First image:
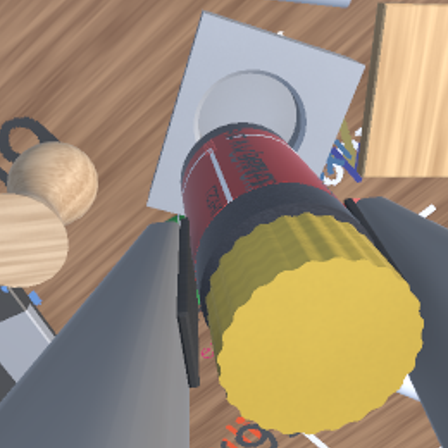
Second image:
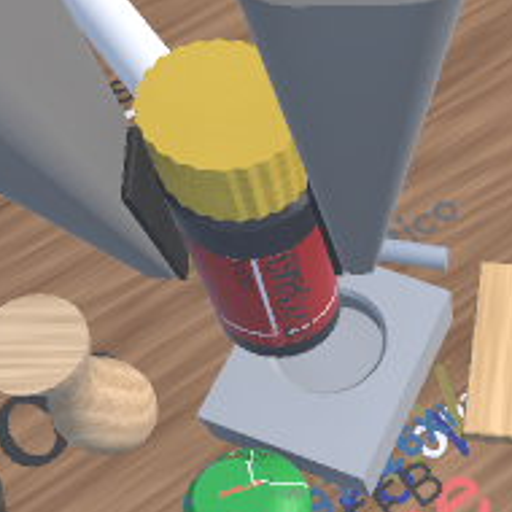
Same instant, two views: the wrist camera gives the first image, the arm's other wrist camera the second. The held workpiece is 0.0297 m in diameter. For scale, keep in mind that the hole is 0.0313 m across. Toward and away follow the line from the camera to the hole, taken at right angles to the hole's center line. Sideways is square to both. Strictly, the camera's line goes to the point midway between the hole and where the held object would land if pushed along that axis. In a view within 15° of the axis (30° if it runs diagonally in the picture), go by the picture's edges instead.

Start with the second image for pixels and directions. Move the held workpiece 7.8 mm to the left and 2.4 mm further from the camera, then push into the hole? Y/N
No. That move goes the wrong way. Tilt the held workpiece's rear end 5° to the left, pivoting on its leading end. Shift the held workpiece 7.8 mm to the right and 2.4 mm further from the camera. Then guide it straight in.
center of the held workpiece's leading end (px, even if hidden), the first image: [238, 176]
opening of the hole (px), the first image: [250, 126]
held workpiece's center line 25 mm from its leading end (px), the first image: [260, 222]
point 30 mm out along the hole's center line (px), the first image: [264, 163]
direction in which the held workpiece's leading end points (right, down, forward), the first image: [-0.15, -0.30, 0.94]
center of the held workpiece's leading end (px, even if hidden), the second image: [280, 308]
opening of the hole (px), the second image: [326, 339]
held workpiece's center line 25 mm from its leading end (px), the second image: [261, 242]
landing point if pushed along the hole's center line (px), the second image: [303, 356]
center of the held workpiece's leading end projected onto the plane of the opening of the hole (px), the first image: [231, 144]
